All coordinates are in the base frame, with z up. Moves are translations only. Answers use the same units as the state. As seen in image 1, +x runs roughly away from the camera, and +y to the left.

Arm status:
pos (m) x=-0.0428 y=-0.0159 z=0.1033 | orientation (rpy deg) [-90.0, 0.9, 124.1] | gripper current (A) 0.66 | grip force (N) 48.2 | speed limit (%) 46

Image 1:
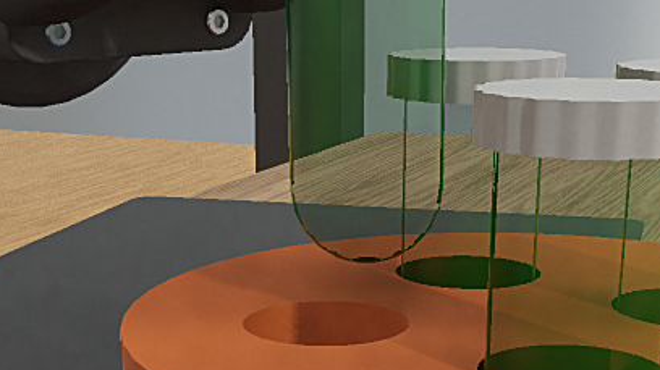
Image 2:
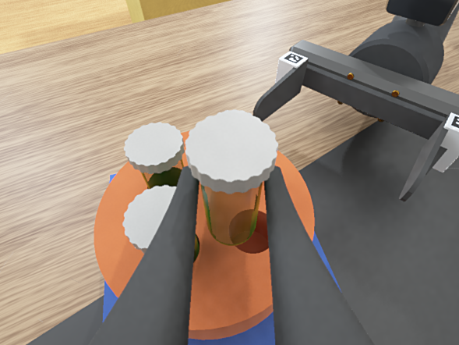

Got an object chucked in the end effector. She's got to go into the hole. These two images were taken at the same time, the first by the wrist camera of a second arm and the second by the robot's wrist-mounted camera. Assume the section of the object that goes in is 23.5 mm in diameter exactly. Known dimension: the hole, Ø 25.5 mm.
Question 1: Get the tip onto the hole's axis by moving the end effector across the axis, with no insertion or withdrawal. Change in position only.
x=-0.0089 y=0.0073 z=0.0000
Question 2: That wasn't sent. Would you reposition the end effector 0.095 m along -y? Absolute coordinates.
x=-0.0428 y=-0.1109 z=0.1033
